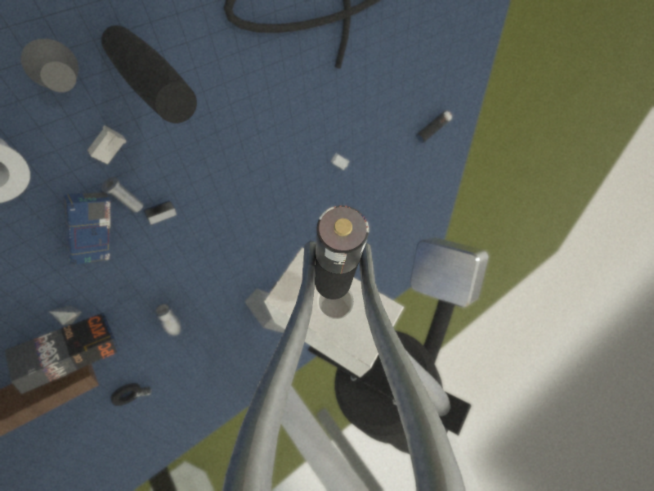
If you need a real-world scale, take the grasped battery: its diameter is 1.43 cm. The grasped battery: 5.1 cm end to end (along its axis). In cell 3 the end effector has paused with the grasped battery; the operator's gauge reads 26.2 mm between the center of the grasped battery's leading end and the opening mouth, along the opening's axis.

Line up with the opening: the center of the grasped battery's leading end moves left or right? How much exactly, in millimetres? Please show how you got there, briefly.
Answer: Leading end at (332, 281), opening at (335, 300)
Gap along the axis ≈ 26.2 mm
Pushed straight in, it lands at (331, 299)
Its miss has a component of 4.4 px left
Scale that way ≈ 2.21 px/mm
Offset = 4.4 / 2.21 = 2.0 mm
So: Right, 2.0 mm
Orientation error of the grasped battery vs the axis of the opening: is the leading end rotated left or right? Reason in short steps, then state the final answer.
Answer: Leading end at (332, 281)
50 mm back along its center line: (342, 228)
If it were straight, that would be at (338, 224)
The difference has a component of 5.0 px right
At about 3.7 px/mm, that's 5.0 / 3.7 = 1.4 mm
Its rear end leans asin(1.4 / 50) = 2° that way, so its leading end points left
So: Left
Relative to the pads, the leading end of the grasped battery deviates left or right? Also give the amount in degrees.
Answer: Left, 1 degree
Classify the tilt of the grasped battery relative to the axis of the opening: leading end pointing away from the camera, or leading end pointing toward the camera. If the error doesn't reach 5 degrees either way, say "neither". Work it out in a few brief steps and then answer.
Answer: Leading end at (332, 281)
50 mm back along its center line: (342, 228)
If it were straight, that would be at (338, 224)
The difference has a component of 3.3 px toward the camera
At about 3.32 px/mm, that's 3.3 / 3.32 = 1.0 mm
Its rear end leans asin(1.0 / 50) = 1° that way, so its leading end points away from the camera
So: neither
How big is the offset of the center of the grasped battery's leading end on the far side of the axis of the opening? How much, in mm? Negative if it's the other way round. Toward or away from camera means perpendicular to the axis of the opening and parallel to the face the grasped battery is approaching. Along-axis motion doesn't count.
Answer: 0.3
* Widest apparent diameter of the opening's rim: 34 px
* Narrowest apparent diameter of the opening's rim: 32 px
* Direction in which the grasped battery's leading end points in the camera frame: [-0.04, 0.37, 0.93]
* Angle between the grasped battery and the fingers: 64 degrees
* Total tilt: 2 degrees
